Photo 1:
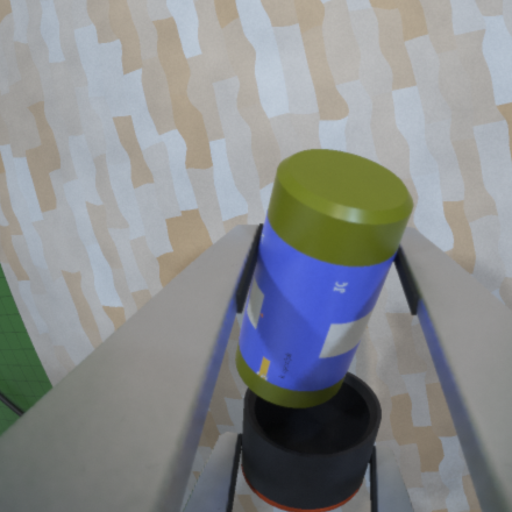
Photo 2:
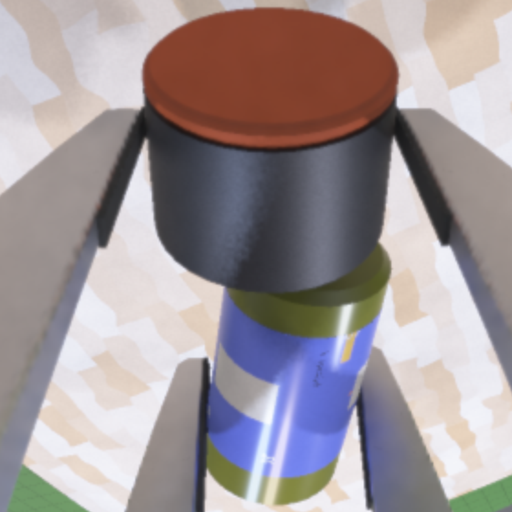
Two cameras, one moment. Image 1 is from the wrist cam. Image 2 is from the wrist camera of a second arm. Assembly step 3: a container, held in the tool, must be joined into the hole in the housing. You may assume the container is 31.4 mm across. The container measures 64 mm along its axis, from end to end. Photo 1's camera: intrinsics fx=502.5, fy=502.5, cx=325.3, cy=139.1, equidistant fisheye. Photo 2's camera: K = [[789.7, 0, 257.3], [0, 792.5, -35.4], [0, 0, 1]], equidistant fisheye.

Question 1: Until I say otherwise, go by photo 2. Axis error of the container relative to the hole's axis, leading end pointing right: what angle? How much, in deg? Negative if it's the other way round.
7

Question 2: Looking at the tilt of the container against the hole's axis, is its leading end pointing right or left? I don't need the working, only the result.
right

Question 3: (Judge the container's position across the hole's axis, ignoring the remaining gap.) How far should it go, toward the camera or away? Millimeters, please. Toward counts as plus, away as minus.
+3.6 mm

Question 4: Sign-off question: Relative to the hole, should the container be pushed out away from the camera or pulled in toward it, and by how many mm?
In toward the camera, 3.6 mm

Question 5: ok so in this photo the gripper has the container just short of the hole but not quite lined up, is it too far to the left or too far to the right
too far to the right

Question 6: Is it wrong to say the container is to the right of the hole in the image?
No

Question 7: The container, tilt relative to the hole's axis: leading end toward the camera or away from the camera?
away

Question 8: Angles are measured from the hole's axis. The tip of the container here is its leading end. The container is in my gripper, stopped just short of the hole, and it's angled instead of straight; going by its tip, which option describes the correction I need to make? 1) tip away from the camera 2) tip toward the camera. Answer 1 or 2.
2
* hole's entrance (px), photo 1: (313, 405)
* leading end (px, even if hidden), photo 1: (288, 368)
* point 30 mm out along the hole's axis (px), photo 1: (325, 328)
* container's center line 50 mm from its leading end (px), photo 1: (332, 228)
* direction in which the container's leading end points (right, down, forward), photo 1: [-0.25, 0.90, 0.36]
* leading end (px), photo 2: (312, 246)
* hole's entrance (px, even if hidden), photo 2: (269, 212)
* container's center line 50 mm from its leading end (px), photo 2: (276, 421)
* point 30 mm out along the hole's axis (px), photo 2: (267, 325)
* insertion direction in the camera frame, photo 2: [0.00, -0.93, -0.36]
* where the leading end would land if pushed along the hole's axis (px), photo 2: (315, 201)
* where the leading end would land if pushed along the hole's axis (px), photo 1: (285, 395)

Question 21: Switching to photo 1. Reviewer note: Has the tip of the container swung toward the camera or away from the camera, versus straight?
The tip has swung 6° away from the camera.

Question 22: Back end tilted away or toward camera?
toward
